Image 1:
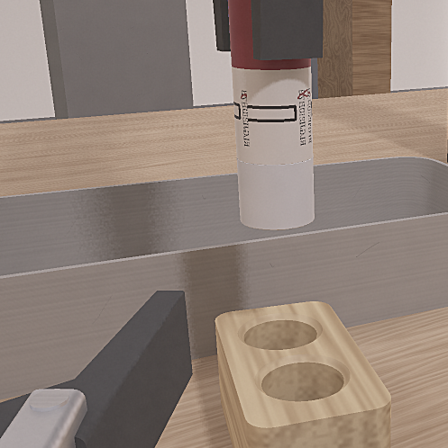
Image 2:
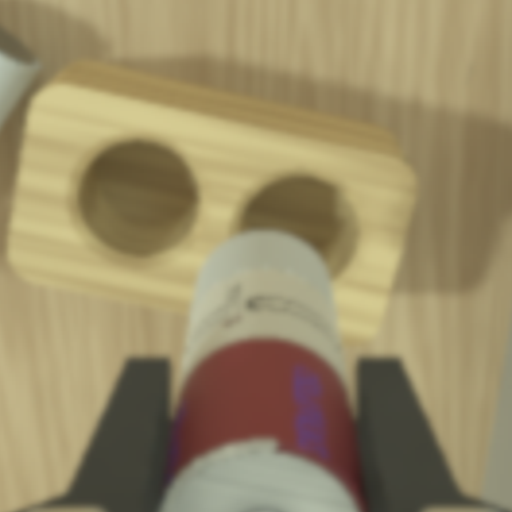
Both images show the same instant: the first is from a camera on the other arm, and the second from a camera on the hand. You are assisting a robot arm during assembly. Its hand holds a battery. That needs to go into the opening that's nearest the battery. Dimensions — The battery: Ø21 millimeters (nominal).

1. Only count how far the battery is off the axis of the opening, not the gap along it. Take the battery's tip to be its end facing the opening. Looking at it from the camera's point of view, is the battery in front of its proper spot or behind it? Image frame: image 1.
front
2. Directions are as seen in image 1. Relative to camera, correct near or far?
Far
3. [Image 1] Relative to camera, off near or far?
Near
